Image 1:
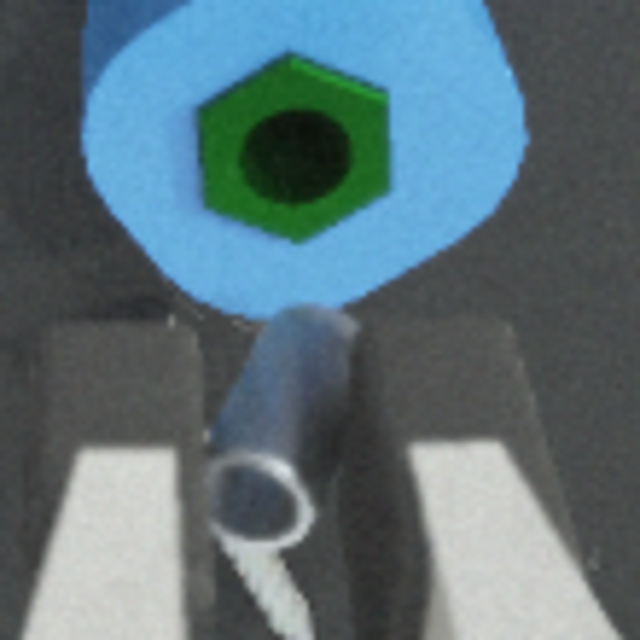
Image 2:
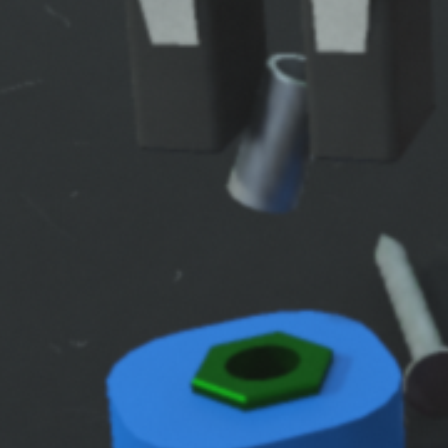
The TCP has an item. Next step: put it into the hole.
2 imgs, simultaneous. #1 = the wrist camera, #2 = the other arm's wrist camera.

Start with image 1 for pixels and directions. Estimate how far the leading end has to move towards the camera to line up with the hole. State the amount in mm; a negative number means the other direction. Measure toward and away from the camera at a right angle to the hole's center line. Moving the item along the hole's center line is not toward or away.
3.9
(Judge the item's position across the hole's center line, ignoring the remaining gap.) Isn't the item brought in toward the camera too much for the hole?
No
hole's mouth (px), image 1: [296, 157]
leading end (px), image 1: [317, 351]
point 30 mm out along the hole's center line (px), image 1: [335, 394]
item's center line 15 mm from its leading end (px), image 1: [257, 488]
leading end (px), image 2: [263, 193]
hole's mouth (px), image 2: [262, 362]
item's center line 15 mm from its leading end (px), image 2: [299, 82]
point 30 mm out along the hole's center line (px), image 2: [246, 128]
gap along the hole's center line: 20.1 mm
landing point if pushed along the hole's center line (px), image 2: [273, 347]
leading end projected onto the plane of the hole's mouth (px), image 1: [293, 200]
